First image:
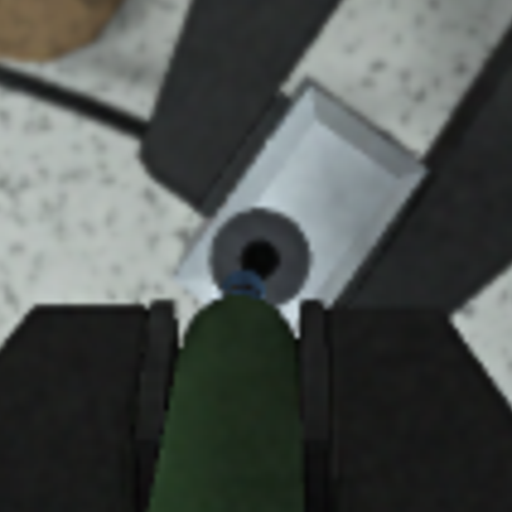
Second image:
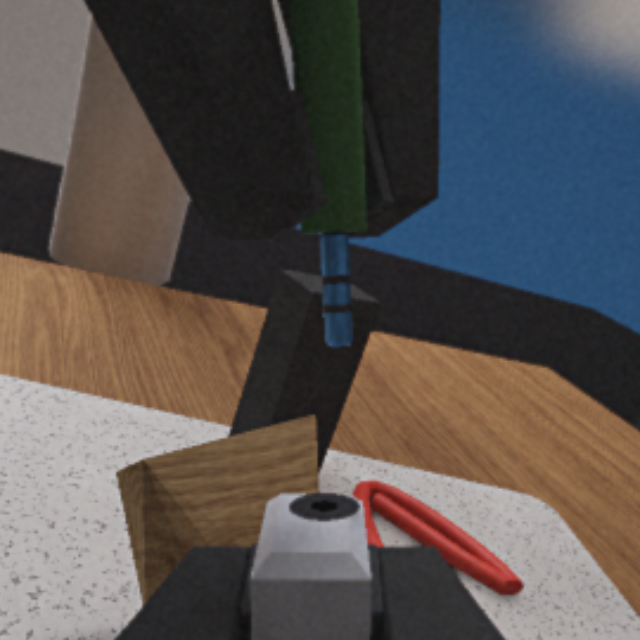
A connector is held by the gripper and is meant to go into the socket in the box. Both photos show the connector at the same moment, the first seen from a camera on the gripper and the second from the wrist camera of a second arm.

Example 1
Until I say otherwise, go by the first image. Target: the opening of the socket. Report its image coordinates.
x=259, y=259

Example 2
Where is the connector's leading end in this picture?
x=243, y=290

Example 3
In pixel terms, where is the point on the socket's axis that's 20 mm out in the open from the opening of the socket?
x=258, y=308

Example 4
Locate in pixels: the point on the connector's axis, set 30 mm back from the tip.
x=231, y=449

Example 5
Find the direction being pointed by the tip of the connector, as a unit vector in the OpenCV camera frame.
[-0.01, -0.07, 1.00]

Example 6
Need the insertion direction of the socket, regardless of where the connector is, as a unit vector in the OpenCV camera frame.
[-0.01, 0.02, 1.00]

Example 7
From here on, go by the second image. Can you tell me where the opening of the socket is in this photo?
x=324, y=506

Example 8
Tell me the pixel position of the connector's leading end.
x=339, y=345

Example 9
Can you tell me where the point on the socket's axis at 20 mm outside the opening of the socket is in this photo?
x=323, y=358

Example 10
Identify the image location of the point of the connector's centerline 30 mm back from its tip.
x=327, y=94

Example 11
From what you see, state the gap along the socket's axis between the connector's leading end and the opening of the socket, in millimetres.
21.8 mm

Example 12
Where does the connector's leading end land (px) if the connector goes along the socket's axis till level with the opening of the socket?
x=339, y=508

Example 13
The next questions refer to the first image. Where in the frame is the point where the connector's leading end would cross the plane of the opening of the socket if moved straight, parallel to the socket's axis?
x=247, y=239

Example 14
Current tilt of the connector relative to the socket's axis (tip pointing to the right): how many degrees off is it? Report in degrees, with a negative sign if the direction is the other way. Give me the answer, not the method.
0

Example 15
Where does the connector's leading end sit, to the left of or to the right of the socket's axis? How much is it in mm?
Left, 1.1 mm

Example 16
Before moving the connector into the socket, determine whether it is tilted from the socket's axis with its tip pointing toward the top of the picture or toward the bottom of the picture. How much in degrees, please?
Up, 5 degrees

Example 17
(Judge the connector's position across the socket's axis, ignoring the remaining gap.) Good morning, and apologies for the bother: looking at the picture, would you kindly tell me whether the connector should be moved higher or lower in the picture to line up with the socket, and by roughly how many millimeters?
Lower, by 1.8 mm

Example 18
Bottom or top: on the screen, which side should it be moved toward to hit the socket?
bottom
